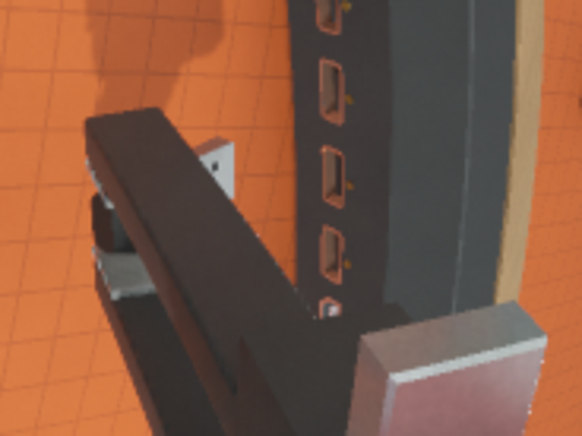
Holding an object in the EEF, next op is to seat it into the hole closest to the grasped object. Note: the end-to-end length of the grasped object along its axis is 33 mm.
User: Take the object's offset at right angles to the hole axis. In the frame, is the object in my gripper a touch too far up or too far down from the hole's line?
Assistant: down
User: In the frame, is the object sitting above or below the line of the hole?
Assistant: Below
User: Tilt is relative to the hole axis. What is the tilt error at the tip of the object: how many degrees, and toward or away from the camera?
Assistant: 6° away from the camera
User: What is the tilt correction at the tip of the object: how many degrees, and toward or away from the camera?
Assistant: 6° toward the camera
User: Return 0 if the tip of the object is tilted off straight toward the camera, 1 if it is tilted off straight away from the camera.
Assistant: 1
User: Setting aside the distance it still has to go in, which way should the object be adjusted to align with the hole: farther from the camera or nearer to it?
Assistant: Farther
